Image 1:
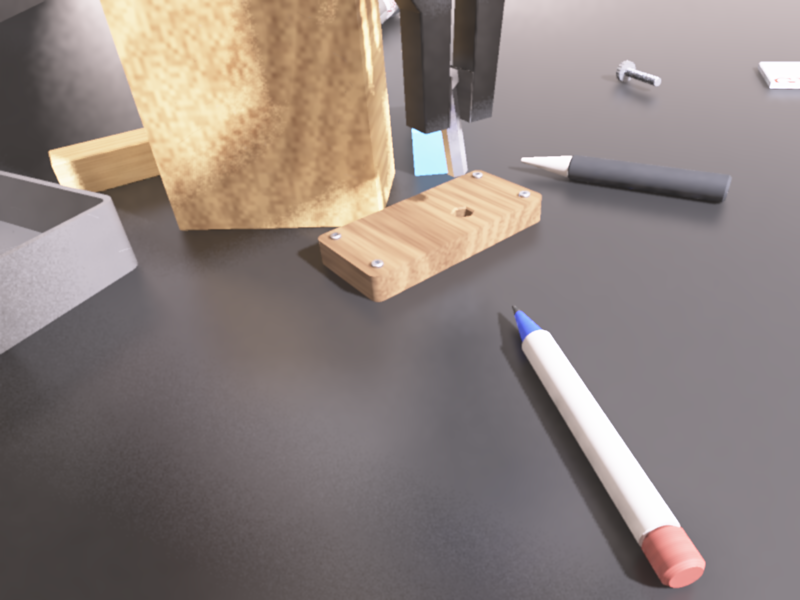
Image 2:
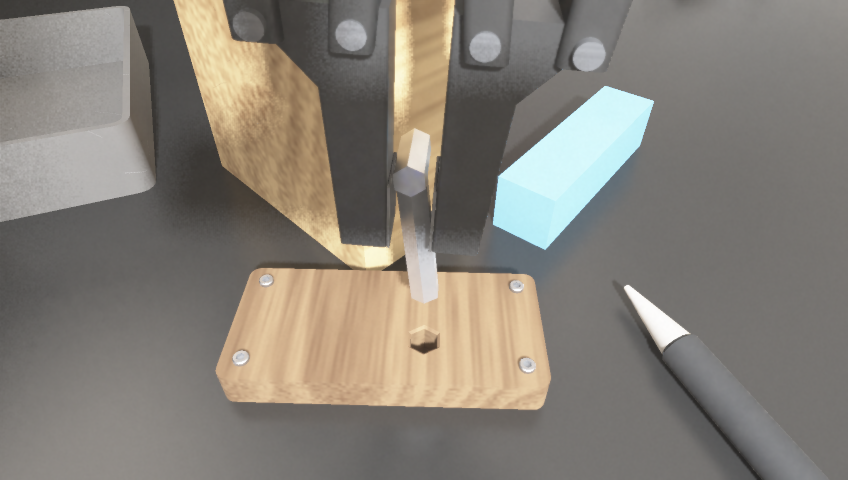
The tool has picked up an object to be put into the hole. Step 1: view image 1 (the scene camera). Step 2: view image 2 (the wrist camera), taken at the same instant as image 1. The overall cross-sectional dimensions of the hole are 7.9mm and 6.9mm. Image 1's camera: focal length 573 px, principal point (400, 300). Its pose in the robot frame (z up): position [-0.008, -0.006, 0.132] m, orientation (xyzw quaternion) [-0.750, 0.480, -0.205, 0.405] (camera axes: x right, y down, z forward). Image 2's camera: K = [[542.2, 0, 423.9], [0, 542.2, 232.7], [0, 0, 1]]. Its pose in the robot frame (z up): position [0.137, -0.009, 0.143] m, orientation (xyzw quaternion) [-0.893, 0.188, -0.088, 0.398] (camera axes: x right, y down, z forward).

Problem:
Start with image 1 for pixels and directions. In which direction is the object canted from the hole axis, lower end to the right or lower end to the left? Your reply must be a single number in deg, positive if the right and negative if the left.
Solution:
+7
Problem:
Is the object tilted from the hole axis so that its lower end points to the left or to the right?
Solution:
right
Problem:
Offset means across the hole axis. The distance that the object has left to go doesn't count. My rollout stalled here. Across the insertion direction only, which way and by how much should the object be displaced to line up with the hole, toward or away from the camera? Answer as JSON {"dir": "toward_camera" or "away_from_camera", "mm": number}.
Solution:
{"dir": "toward_camera", "mm": 2}
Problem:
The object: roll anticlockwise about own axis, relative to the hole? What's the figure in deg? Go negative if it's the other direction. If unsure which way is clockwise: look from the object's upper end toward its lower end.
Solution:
-3
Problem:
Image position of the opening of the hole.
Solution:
(462, 211)
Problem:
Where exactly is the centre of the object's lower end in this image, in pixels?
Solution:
(457, 173)
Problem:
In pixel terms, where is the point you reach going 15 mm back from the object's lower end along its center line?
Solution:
(451, 133)
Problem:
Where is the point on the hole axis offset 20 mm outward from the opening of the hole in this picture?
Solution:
(461, 161)
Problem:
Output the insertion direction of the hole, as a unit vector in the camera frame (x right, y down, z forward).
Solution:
[0.08, 0.81, 0.59]
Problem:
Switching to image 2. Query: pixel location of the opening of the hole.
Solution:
(424, 339)
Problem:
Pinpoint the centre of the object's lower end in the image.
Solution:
(425, 294)
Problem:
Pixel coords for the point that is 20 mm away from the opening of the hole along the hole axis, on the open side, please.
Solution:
(424, 286)
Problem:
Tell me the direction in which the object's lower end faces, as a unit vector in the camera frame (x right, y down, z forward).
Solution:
[0.09, 0.79, 0.61]
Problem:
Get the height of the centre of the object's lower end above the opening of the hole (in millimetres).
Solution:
15 mm
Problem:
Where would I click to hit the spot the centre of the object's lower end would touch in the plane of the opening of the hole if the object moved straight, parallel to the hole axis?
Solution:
(424, 332)
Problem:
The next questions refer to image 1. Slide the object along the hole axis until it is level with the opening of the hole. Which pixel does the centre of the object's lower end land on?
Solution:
(458, 209)
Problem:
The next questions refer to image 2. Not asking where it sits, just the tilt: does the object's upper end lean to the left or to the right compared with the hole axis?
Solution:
left
